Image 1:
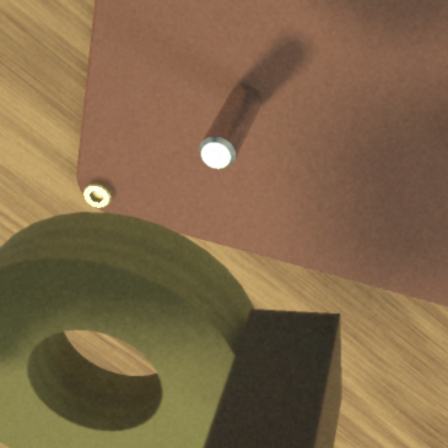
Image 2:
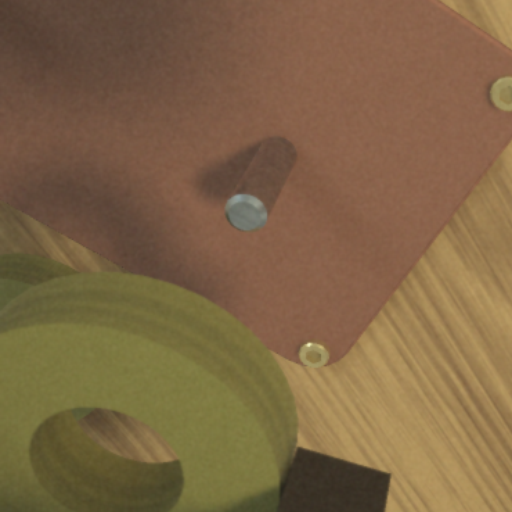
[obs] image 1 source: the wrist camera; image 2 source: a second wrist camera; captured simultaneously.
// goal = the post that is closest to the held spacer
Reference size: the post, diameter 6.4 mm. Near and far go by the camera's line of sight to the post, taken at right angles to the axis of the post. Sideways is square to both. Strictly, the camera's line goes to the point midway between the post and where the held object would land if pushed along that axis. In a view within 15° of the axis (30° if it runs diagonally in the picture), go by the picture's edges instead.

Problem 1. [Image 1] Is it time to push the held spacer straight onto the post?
Yes. It's lined up and straight, so slide it straight on.
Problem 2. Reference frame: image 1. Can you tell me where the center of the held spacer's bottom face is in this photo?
(123, 329)
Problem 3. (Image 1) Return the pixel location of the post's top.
(215, 155)
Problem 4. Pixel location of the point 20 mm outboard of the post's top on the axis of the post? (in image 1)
(181, 220)
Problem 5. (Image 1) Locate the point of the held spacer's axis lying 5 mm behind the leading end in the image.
(108, 357)
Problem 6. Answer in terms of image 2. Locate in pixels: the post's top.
(244, 216)
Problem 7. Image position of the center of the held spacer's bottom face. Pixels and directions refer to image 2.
(139, 408)
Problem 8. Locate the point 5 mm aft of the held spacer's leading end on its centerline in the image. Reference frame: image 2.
(122, 440)
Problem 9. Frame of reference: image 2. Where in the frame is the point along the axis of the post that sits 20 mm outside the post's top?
(205, 288)
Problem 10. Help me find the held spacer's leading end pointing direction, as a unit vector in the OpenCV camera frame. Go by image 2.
[0.07, -0.49, 0.87]
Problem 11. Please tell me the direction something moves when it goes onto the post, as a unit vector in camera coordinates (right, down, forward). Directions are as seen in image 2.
[0.07, -0.49, 0.87]
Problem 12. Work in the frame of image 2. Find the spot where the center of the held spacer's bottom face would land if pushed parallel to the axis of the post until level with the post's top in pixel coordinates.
(244, 215)
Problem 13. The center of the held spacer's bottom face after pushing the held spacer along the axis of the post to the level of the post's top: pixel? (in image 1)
(216, 156)
